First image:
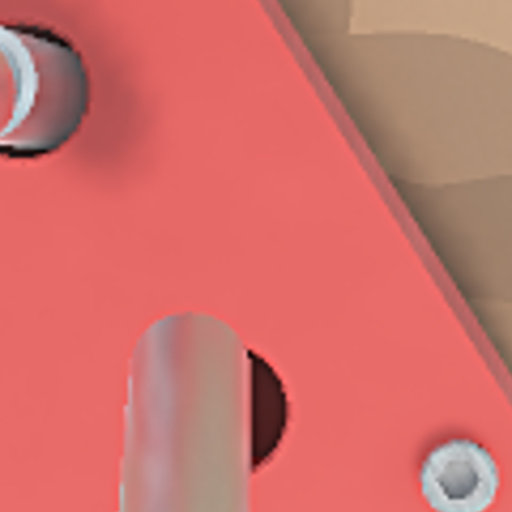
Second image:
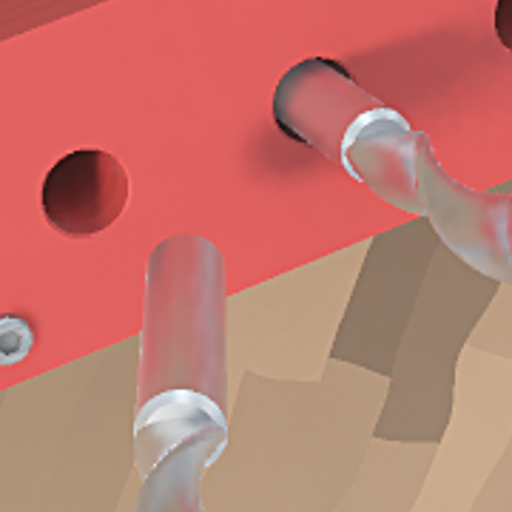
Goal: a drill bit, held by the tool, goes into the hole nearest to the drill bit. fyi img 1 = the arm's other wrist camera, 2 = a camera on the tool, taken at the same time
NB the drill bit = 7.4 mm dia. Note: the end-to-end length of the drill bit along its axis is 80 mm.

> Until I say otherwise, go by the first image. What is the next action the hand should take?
Tilt the drill bit's tail end 6° left and 19° up in the image, pivoting on its leading end. Shift the drill bit 3.9 mm down in the image. Then guide it straight in.
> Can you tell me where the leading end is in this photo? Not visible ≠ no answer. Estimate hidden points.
(190, 363)
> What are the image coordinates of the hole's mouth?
(220, 410)
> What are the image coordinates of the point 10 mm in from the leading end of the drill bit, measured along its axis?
(187, 426)
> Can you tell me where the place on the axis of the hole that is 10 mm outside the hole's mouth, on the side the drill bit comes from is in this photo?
(202, 418)
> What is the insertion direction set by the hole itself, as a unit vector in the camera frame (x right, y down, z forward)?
[0.12, -0.10, 0.99]
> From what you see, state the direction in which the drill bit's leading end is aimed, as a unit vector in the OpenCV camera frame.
[0.01, -0.42, 0.91]
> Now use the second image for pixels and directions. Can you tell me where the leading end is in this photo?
(186, 268)
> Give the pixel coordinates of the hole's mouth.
(86, 193)
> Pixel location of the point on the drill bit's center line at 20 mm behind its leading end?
(183, 354)
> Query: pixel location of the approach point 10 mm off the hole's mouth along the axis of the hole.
(117, 225)
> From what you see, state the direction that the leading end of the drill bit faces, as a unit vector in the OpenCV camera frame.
[0.01, -0.42, 0.91]
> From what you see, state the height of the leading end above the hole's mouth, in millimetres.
19.2
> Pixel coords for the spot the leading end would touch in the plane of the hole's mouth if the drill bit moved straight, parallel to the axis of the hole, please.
(121, 202)
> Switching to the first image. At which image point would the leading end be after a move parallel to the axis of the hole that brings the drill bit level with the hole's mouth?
(226, 352)
